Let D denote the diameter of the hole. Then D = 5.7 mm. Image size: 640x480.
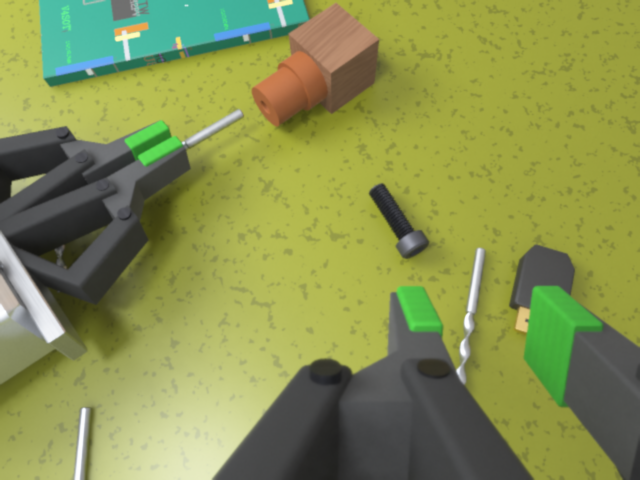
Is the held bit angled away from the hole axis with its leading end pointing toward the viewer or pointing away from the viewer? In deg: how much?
toward, 4°
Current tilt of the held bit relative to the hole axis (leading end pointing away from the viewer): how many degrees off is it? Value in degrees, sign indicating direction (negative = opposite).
-4
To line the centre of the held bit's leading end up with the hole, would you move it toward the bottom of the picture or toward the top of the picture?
down
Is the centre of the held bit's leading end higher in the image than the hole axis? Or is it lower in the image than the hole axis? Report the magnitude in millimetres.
higher, 3.5 mm
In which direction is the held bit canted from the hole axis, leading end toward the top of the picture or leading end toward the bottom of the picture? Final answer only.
down
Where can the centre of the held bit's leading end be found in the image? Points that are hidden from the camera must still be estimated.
(241, 112)
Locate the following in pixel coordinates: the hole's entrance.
(265, 107)
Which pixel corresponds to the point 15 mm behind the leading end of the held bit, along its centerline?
(211, 130)
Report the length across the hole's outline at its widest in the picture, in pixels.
14 px
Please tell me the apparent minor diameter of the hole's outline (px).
4 px
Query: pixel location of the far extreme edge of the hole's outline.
(263, 108)
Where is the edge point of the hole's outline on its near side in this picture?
(266, 106)
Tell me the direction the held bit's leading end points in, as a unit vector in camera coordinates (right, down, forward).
[0.82, -0.54, 0.18]
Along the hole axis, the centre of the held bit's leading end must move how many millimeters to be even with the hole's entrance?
10.0 mm
